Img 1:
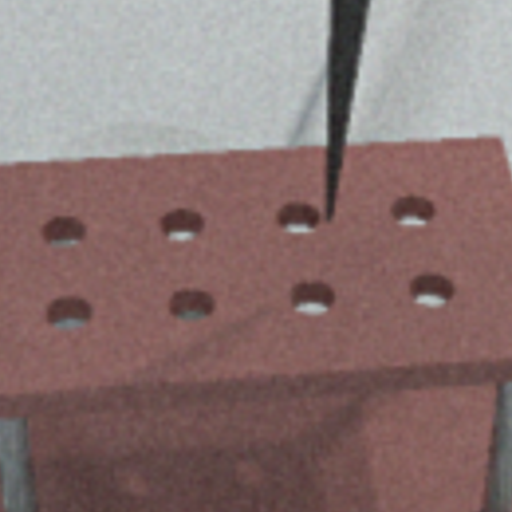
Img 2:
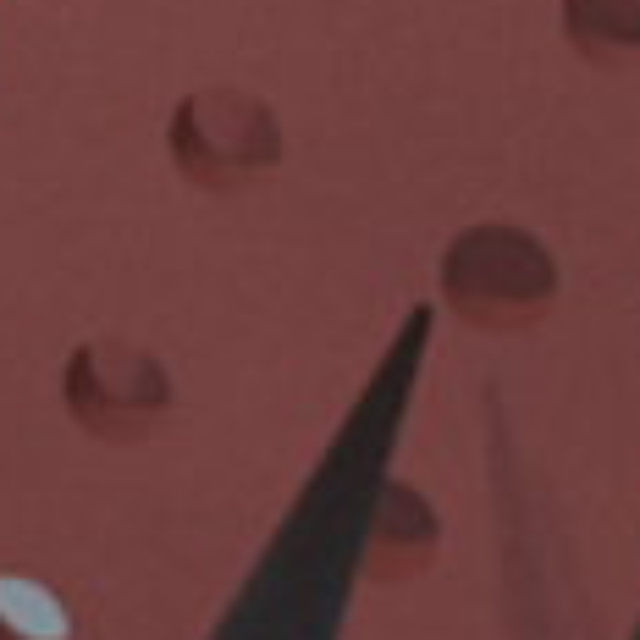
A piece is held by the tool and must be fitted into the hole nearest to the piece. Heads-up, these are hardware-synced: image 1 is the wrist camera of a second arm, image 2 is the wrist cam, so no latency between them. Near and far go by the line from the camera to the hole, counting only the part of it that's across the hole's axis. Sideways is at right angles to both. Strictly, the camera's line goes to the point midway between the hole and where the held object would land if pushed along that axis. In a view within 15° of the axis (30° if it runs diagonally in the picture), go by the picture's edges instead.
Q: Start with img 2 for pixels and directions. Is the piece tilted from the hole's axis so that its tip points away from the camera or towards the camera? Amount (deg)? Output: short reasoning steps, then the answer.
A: If it were straight, the piece would be seen about 28° from end-on
It's seen about 26° from end-on
Its tail end leans 28 - 26 = 2° towards the camera, so its tip points away from the camera
Answer: 2° away
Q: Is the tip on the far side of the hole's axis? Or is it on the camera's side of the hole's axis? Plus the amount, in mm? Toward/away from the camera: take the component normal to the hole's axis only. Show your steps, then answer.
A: Img 2: tip at [423, 312], hole at [499, 279]
Img 1: tip at [328, 220], hole at [312, 296]
Let g be the gap along the axis, d the offset away from img 2's camera, and s the offset to the right in img 2
s ≈ -2.9 mm
In img 2 it looks 3.2 mm out along the axis: 0.46 g + 0.89 d + 0.02 s = 3.2
In img 1 it looks 10.9 mm out along the axis: 0.73 g - 0.08 d - 0.68 s = 10.9
Solving: g = 12.0 mm, d = -2.5 mm
Answer: 2.5 mm to the camera's side
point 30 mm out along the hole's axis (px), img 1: [316, 131]
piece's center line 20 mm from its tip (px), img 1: [339, 107]
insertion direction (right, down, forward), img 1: [-0.05, 0.65, 0.76]
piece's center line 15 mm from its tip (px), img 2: [365, 442]
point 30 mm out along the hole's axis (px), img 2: [372, 555]
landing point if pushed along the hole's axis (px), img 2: [470, 220]
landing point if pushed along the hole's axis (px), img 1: [326, 282]
